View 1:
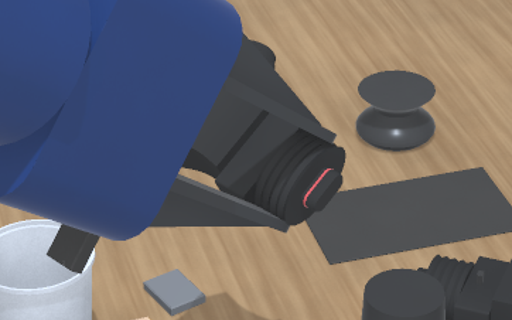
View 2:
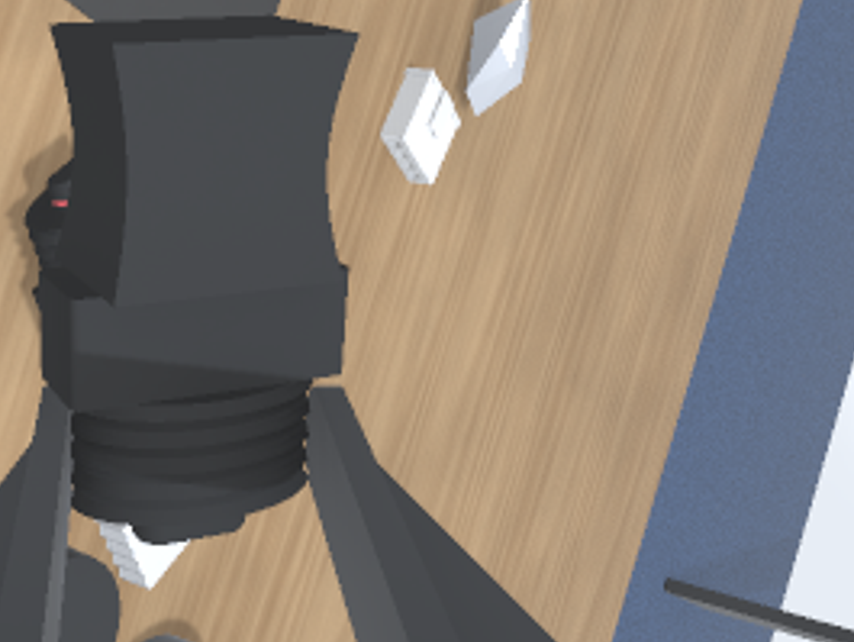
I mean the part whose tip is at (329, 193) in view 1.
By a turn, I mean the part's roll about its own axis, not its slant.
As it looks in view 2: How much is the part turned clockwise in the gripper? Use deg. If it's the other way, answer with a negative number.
-21
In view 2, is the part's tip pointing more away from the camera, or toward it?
away
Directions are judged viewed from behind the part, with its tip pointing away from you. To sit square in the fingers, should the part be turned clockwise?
yes
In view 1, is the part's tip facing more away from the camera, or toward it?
toward
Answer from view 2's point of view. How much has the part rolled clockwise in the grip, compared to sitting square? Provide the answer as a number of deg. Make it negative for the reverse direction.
-21
